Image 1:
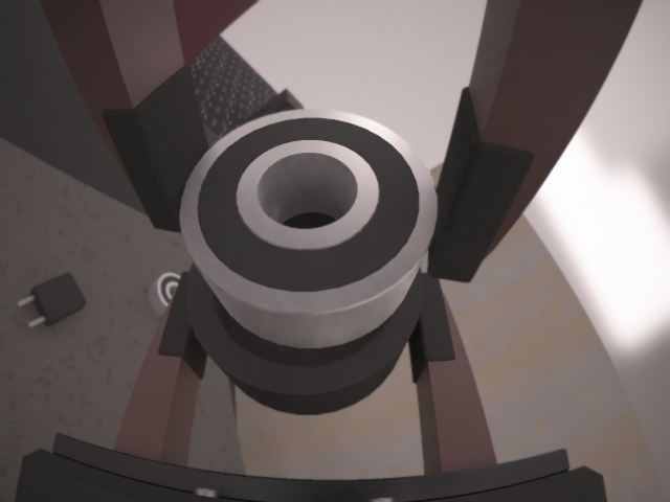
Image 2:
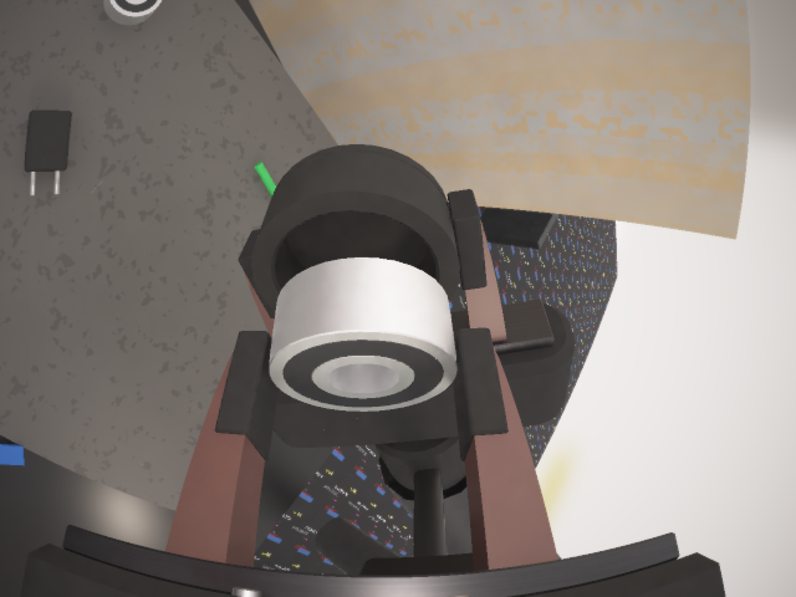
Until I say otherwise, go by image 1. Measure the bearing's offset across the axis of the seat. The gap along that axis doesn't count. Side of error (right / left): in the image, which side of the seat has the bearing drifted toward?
Right

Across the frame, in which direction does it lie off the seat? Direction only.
right

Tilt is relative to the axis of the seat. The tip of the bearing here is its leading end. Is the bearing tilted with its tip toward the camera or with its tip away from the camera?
It's tilted 7° with its tip away from the camera.

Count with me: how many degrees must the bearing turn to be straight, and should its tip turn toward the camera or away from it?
7 degrees, toward the camera.

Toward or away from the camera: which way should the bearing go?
Away from the camera

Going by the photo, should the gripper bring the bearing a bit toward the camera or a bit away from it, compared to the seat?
A bit away from the camera, 1.0 mm.

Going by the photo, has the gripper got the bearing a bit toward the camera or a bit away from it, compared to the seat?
A bit toward the camera, 1.0 mm.
